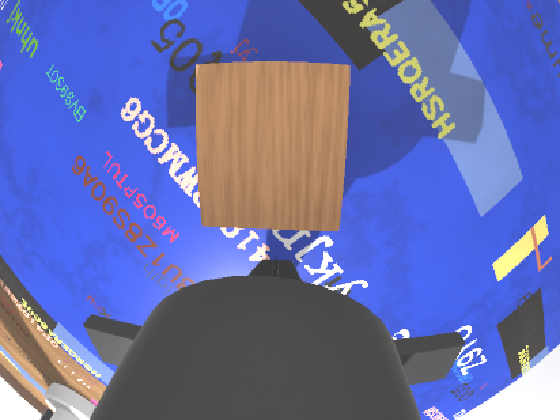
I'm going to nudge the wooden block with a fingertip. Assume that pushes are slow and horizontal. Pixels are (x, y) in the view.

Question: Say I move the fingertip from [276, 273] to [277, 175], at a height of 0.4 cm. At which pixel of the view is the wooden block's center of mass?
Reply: [274, 141]

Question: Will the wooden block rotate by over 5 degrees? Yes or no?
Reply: No
